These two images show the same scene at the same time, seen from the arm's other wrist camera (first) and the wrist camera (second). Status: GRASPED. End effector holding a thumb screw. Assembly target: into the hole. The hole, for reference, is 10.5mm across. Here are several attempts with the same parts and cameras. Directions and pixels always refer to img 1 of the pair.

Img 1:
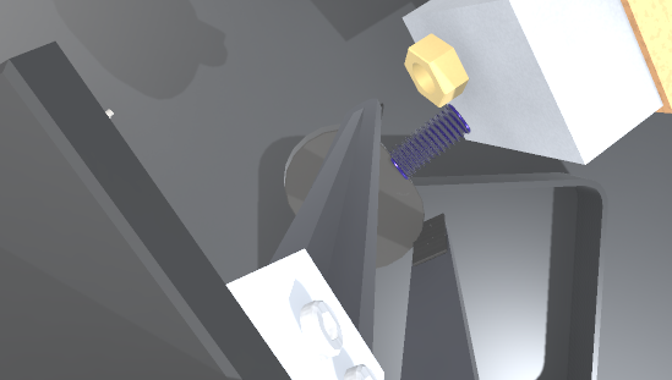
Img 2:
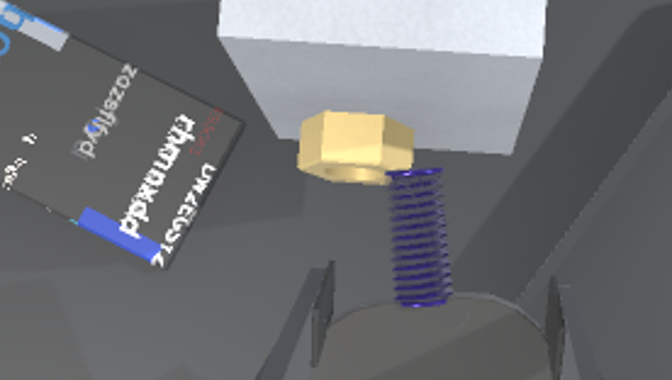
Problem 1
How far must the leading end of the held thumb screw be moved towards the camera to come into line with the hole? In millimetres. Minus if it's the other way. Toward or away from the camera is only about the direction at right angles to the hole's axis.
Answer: -10.2
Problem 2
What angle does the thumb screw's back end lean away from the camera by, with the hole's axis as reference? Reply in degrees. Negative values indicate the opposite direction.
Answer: 16
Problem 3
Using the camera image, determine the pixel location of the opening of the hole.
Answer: (423, 78)
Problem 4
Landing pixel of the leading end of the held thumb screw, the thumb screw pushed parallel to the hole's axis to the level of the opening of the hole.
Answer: (464, 114)
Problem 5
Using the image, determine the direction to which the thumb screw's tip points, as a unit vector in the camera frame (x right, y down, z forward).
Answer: [0.79, -0.61, -0.02]
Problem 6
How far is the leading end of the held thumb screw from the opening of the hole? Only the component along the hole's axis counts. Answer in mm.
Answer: 1.4 mm

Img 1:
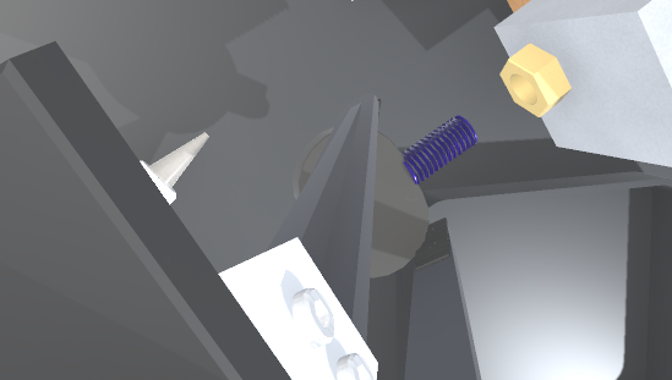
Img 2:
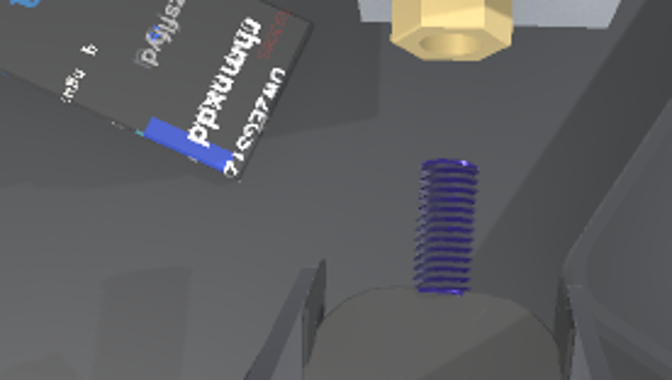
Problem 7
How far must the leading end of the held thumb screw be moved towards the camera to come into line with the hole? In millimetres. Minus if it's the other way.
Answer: 3.1
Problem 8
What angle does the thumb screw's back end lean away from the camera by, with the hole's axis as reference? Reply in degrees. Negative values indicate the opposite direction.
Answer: -1
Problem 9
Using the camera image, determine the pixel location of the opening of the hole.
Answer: (523, 89)
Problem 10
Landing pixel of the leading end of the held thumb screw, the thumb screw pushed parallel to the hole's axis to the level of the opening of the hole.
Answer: (517, 90)
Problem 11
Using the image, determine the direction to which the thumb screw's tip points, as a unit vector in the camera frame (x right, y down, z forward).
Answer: [0.80, -0.54, 0.26]
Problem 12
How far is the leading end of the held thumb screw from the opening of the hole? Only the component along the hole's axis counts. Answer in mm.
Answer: 19.4 mm
